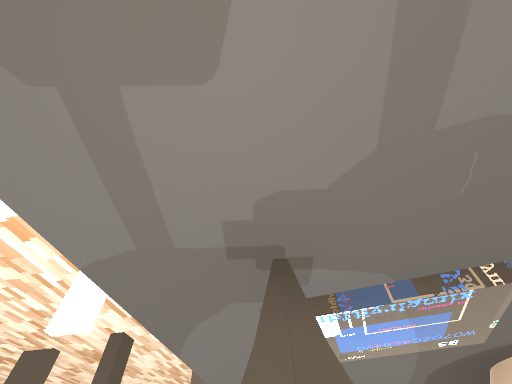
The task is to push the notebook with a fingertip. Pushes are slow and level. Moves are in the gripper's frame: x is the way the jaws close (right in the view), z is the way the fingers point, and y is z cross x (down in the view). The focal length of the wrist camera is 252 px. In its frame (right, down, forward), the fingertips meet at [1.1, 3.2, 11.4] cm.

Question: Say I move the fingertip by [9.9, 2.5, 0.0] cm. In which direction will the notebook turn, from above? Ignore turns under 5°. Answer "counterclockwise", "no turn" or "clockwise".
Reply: clockwise

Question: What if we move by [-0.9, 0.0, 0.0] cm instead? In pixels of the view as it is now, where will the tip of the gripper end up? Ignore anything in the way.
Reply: [260, 262]

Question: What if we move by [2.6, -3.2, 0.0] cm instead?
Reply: [352, 209]

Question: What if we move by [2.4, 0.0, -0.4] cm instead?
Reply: [335, 267]

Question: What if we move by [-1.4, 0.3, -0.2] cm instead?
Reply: [249, 271]
